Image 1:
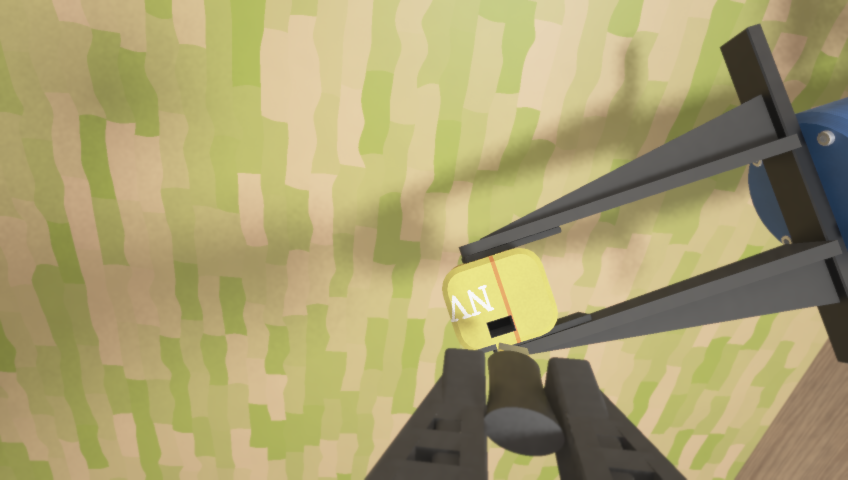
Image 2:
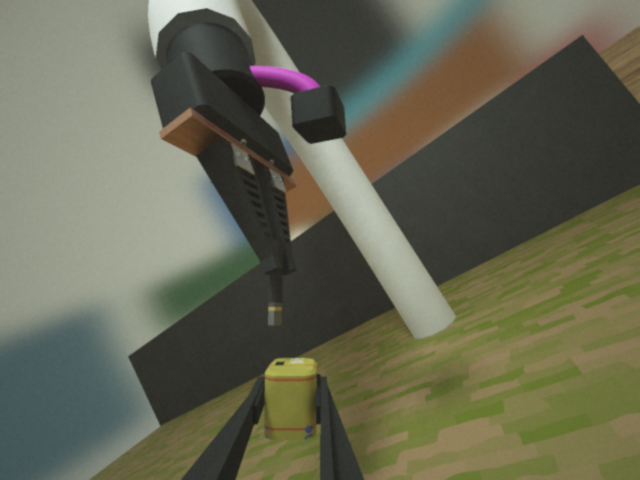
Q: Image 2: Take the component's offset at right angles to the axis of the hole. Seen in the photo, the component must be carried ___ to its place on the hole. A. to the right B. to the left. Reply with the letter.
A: A
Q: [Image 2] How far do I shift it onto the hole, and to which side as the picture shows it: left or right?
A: 3.6 mm to the right
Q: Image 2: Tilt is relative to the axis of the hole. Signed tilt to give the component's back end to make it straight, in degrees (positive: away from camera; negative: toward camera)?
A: -3.9°
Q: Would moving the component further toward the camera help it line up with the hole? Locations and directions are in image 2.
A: Yes
